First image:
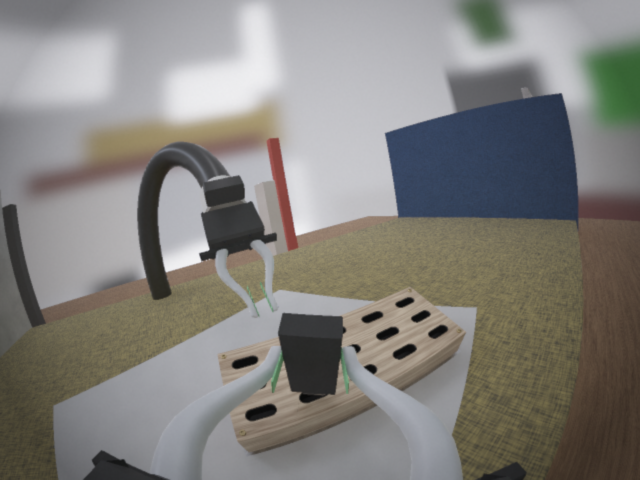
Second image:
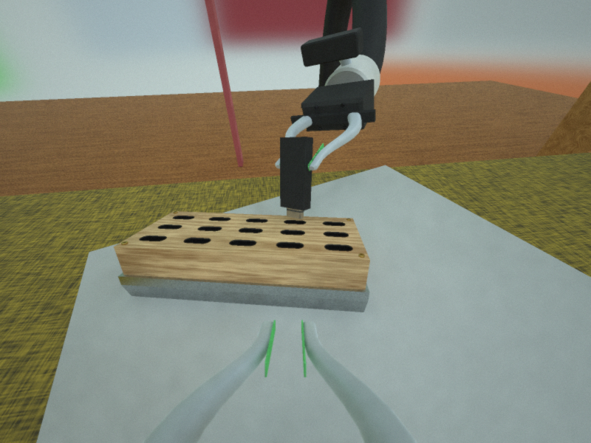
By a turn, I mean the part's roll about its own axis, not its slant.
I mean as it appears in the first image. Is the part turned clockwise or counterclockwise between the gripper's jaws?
Clockwise
